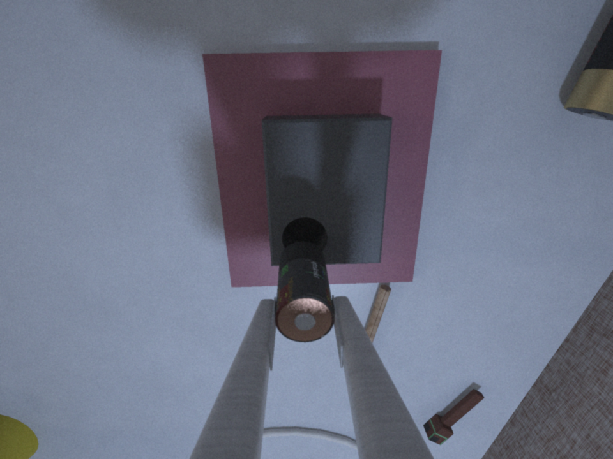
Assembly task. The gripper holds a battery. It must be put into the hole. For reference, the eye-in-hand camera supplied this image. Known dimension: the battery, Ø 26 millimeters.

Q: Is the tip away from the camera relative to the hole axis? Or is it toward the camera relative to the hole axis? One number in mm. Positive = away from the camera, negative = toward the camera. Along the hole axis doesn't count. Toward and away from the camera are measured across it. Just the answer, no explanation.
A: 9.5

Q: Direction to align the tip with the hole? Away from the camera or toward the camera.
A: toward
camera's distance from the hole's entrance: 19.3 cm
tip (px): [302, 261]
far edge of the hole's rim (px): [305, 258]

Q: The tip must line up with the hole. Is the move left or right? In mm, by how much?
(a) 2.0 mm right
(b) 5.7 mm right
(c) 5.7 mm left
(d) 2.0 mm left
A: a

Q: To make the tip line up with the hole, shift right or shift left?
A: right
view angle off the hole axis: 25°
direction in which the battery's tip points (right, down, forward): [-0.03, -0.43, 0.90]
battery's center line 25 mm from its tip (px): [303, 286]

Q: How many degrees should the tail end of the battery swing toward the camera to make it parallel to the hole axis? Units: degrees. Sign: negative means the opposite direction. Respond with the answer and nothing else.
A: 2

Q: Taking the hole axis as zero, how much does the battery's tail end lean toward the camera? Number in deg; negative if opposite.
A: -2
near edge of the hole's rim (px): [303, 217]
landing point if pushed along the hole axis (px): [302, 253]
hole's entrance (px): [304, 238]
